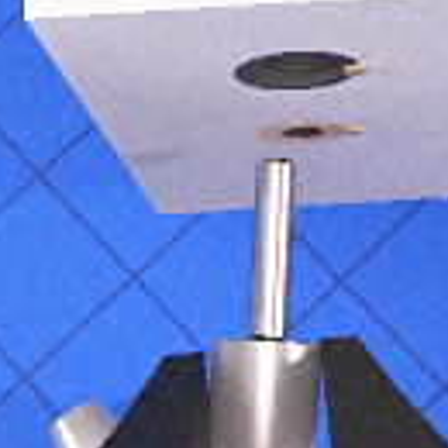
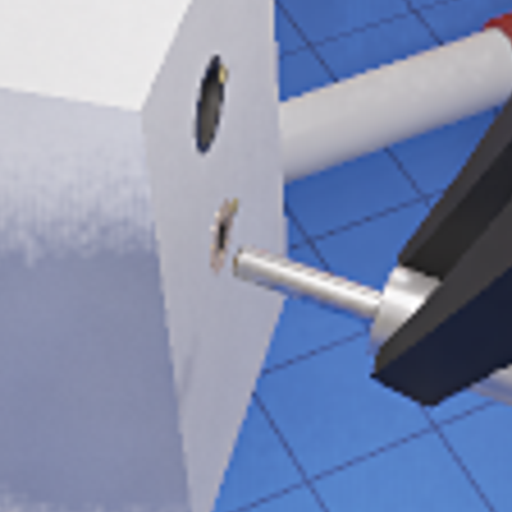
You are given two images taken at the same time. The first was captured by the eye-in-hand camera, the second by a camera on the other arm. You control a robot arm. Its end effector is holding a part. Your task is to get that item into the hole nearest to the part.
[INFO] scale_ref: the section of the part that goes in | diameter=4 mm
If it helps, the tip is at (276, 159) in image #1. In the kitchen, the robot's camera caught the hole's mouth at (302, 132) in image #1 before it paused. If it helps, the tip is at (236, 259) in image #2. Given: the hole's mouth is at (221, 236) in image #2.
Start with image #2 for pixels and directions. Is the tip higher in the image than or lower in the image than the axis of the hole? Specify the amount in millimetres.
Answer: lower, 2 mm
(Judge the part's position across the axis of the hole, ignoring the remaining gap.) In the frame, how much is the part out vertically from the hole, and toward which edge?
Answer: 2 mm, toward the bottom edge
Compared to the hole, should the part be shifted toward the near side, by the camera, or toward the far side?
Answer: Toward the far side, 2 mm.
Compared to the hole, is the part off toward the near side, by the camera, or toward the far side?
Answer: Toward the near side, 2 mm.
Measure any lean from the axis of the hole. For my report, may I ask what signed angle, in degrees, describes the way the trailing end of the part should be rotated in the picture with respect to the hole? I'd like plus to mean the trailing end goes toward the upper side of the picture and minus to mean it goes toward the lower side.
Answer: +9°
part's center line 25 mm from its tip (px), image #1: (263, 412)
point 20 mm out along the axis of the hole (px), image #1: (314, 332)
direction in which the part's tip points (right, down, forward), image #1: [0.05, -0.99, 0.10]
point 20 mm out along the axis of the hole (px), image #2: (389, 265)
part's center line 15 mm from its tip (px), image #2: (358, 302)
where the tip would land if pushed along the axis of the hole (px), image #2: (215, 255)
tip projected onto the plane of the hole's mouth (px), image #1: (275, 135)
